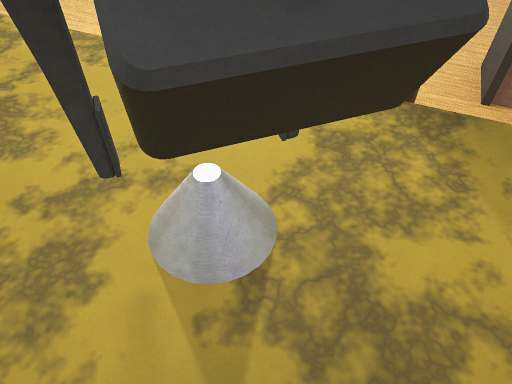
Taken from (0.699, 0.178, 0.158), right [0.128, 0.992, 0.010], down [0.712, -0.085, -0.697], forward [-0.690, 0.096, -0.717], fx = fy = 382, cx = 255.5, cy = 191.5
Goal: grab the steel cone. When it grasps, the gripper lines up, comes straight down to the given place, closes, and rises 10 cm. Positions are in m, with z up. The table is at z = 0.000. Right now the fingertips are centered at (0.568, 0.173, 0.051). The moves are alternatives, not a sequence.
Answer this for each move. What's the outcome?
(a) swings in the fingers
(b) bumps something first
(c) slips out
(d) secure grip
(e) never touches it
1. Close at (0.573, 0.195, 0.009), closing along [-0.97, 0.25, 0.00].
c
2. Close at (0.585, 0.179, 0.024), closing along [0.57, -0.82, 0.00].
c
